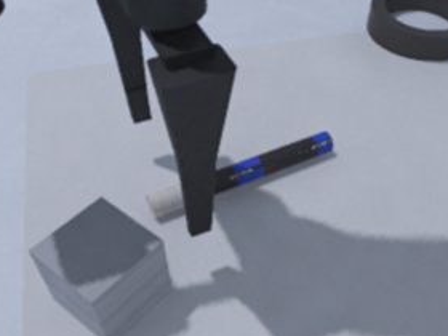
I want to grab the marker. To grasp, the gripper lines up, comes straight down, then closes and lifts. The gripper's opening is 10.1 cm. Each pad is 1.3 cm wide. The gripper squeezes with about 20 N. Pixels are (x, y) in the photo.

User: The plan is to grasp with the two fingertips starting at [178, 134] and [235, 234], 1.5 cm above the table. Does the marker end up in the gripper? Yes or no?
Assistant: No
